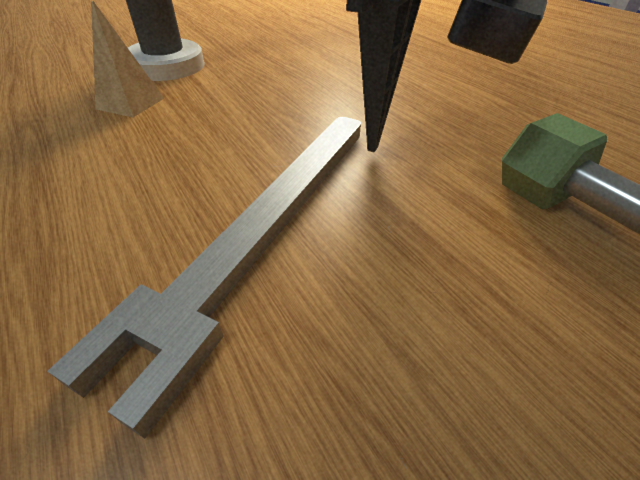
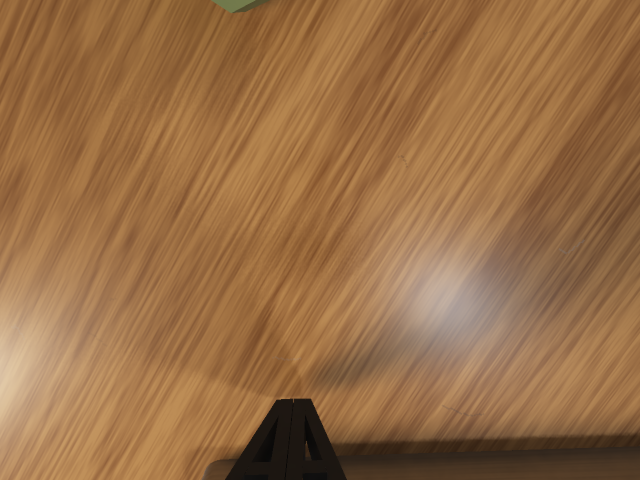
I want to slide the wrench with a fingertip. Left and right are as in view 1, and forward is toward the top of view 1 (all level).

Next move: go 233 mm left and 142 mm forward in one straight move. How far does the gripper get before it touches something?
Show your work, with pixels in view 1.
Path of the gripper's tip: [372, 149] to [149, 79]
Height above the table: 7 mm to 7 mm
After 18 mm, a finger hits the wrench at [352, 132].
Answer: About 18 mm
